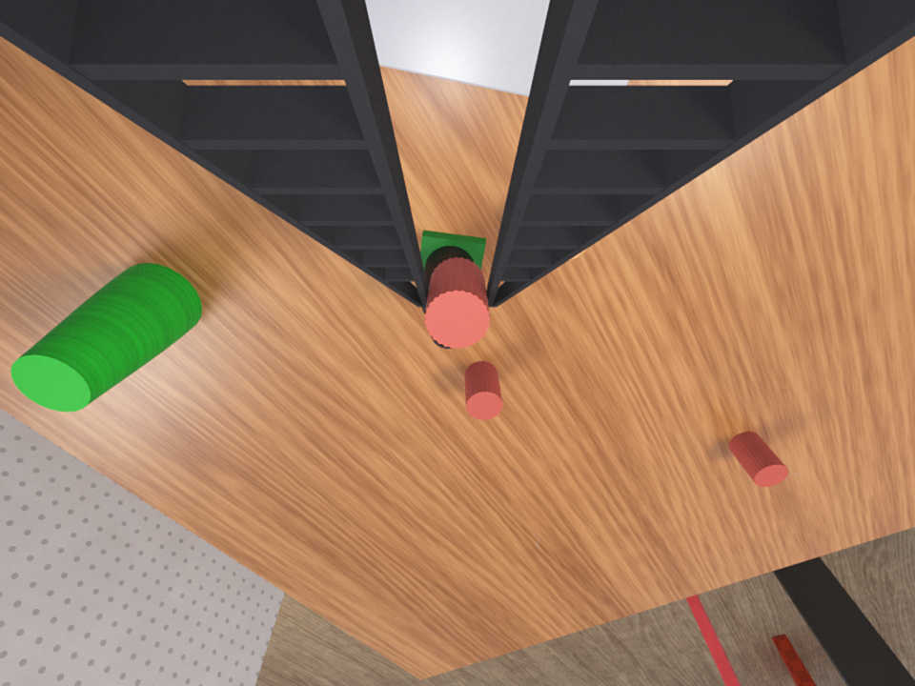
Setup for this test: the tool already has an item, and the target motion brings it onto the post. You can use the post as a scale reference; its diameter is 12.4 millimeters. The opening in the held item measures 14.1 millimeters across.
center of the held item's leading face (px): [457, 283]
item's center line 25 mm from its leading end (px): [457, 318]
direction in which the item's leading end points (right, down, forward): [0.00, -0.50, 0.86]
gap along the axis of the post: 2.9 mm
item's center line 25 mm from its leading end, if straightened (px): [457, 327]
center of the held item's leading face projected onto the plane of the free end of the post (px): [457, 279]
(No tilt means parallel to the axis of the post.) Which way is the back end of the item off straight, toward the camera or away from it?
Toward the camera, by 7°.
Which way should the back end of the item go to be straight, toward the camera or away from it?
Away from the camera, by 7°.
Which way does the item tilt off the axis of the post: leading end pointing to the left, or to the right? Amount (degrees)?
0°
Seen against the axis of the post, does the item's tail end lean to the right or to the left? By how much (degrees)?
0°
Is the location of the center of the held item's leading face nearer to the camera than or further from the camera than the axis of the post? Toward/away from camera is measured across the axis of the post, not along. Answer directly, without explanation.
nearer
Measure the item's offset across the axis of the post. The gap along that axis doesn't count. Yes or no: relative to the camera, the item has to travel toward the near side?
No
